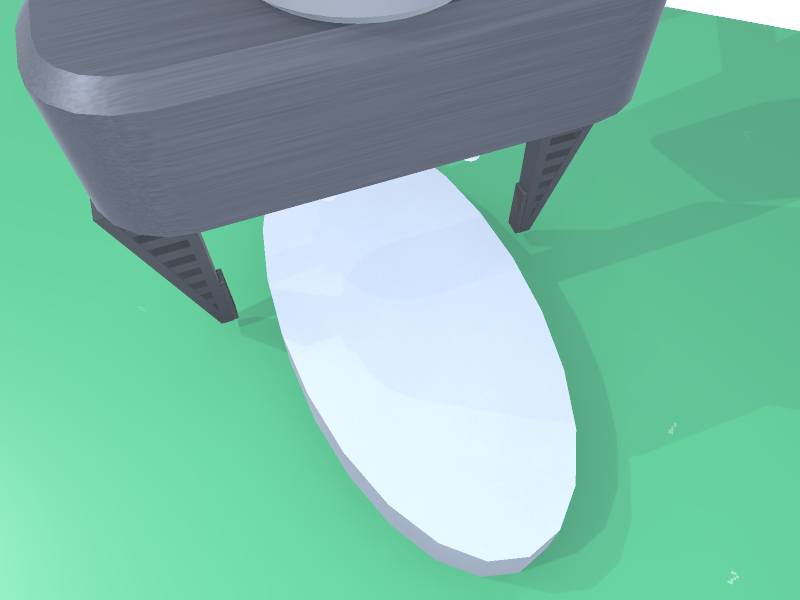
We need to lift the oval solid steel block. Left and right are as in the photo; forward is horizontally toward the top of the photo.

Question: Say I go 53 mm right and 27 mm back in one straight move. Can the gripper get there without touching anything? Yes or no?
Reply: No
